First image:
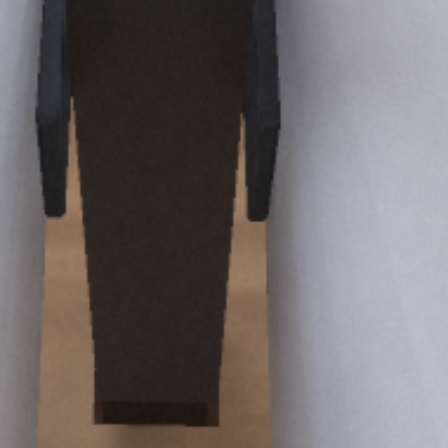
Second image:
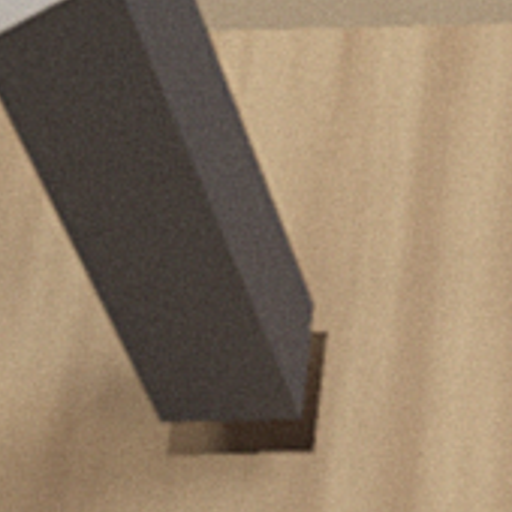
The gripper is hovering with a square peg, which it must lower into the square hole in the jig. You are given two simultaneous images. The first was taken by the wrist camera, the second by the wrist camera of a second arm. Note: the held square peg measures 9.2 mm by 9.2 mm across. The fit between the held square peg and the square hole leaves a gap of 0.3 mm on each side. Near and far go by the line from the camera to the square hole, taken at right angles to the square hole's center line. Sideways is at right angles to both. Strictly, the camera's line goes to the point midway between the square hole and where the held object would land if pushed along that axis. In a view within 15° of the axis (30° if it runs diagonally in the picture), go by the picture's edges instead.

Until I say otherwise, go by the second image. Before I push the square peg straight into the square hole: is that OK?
Yes. It's lined up and straight, so guide it straight in.
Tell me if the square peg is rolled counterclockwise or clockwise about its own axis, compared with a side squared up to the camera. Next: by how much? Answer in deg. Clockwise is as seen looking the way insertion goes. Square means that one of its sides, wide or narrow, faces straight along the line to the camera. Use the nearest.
clockwise, 25 degrees
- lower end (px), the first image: x=158, y=341
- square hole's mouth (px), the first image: x=156, y=361
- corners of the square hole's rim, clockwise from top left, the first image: x=97, y=299, x=217, y=301, x=219, y=426, x=92, y=424
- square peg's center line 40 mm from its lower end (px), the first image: x=158, y=84
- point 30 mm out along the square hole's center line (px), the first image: x=161, y=185
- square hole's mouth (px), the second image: x=247, y=392
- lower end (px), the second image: x=238, y=363
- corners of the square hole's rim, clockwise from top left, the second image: x=182, y=334, x=328, y=330, x=314, y=452, x=165, y=456
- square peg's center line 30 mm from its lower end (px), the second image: x=102, y=54
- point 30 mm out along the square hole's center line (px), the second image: x=123, y=98
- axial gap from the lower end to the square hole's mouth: 4 mm
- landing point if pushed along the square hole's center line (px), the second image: x=251, y=393
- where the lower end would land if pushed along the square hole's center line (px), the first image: x=157, y=358
